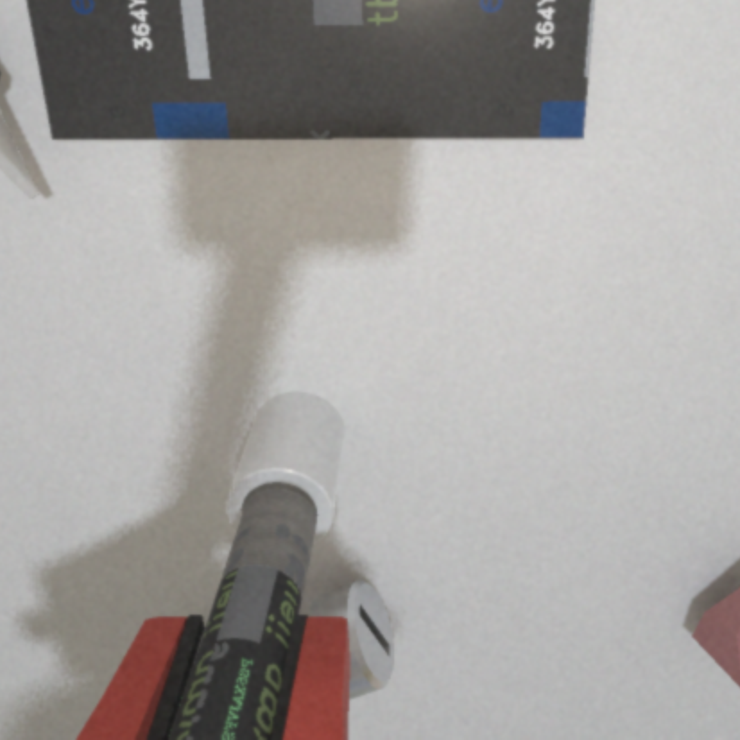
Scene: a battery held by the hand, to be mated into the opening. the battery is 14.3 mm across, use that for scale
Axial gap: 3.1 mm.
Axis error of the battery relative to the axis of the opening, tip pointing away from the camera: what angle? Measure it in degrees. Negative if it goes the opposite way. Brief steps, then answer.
If it were straight, the battery would be seen about 46° from end-on
It's seen about 46° from end-on
Its back end leans 46 - 46 = 0°
=> 0

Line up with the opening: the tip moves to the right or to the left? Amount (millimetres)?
0.4 mm left

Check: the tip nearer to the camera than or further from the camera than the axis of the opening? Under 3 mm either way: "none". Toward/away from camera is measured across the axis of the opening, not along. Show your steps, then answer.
Tip at (280, 516), opening at (279, 512)
Gap along the axis ≈ 3.1 mm
Pushed straight in, it lands at (283, 504)
Its miss has a component of 9.1 px nearer to the camera
Scale that way ≈ 3.95 px/mm
Offset = 9.1 / 3.95 = 2.3 mm
=> none

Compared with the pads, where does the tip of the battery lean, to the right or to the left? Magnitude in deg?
1° right

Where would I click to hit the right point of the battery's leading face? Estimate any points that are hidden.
(316, 524)

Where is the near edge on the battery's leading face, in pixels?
(287, 488)

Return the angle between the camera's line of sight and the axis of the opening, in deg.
46
